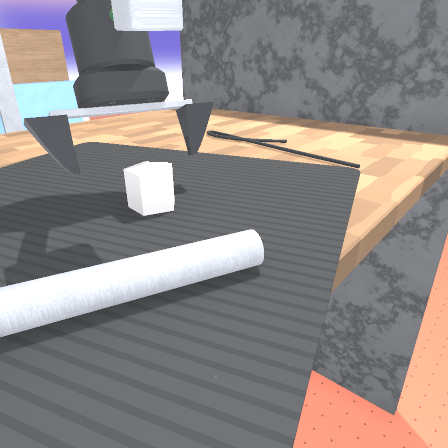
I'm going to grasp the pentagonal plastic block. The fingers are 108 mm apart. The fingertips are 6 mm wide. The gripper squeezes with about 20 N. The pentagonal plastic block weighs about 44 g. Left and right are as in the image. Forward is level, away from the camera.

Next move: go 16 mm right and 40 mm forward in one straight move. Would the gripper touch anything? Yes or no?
No
